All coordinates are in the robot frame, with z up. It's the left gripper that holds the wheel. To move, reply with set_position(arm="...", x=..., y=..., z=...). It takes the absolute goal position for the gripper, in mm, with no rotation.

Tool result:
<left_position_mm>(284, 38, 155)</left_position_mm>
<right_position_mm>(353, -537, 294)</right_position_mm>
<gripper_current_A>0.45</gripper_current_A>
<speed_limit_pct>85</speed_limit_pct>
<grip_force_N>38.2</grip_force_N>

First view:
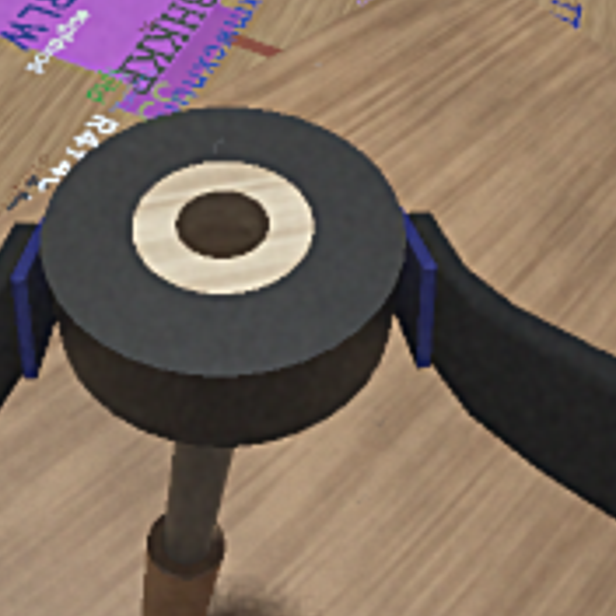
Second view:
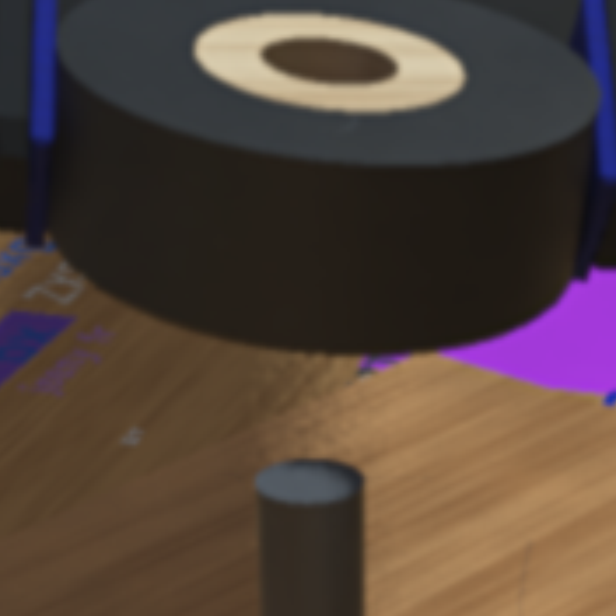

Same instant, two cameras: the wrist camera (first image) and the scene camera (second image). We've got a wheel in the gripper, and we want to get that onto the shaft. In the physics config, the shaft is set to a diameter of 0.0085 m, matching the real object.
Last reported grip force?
38.2 N
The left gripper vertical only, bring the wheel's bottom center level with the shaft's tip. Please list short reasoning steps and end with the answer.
Now at (284, 38, 155)
Move by (0, 0, -19)
x: 284 + 0 = 284
y: 38 + 0 = 38
z: 155 - 19 = 136
=> set_position(arm="left", x=284, y=38, z=136)
